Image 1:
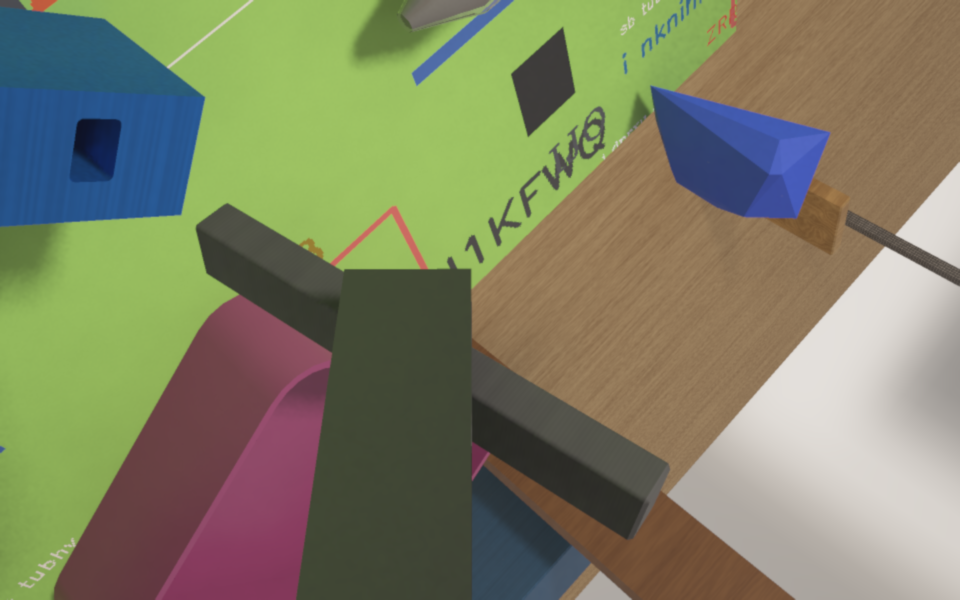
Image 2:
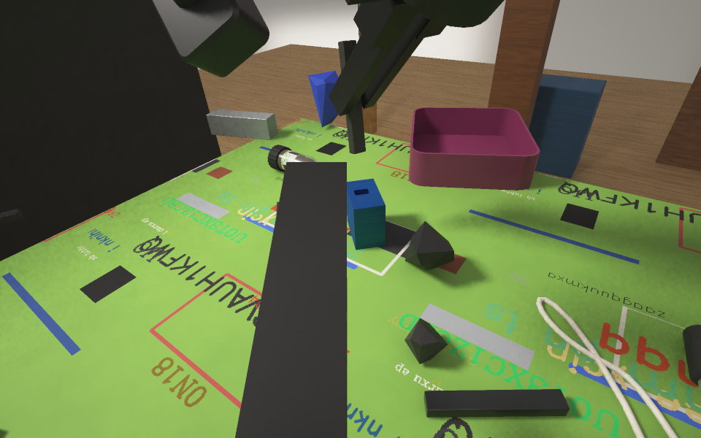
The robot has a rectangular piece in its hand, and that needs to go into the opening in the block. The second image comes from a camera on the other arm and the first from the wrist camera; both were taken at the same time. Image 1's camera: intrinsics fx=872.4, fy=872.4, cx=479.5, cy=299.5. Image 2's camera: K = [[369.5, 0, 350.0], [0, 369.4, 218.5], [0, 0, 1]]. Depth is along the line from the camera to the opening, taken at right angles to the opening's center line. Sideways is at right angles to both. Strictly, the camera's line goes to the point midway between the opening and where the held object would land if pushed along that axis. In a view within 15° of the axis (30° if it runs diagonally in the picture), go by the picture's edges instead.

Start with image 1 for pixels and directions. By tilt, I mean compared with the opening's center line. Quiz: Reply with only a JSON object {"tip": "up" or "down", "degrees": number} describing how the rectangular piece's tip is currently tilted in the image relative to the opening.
{"tip": "down", "degrees": 10}
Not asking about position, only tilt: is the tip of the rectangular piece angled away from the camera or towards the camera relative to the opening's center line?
towards
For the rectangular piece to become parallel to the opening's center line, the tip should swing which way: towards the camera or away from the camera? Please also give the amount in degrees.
away, 10°
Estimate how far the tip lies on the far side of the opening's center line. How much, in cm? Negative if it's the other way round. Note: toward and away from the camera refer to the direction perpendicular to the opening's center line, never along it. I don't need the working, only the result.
0.15
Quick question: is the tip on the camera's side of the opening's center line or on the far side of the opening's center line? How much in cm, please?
far side, 0.15 cm
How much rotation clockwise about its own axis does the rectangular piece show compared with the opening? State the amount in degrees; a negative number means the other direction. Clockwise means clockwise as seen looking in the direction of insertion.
-26
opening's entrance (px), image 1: (95, 150)
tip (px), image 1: (215, 237)
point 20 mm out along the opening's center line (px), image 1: (150, 202)
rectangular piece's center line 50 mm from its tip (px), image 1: (465, 391)
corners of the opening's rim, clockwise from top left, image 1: (77, 118), (122, 119), (112, 181), (68, 182)
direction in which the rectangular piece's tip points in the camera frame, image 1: [-0.82, -0.47, 0.32]
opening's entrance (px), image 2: (361, 191)
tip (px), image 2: (357, 152)
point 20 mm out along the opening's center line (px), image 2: (360, 170)
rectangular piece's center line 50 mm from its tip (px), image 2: (351, 85)
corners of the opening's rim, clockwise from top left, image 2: (353, 190), (367, 188), (370, 193), (355, 195)
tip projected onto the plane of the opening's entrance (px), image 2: (359, 190)
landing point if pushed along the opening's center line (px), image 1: (113, 144)
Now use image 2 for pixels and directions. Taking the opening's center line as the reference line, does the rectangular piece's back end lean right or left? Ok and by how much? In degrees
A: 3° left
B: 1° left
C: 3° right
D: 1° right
A
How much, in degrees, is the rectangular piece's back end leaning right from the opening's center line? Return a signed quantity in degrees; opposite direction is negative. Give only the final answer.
-3
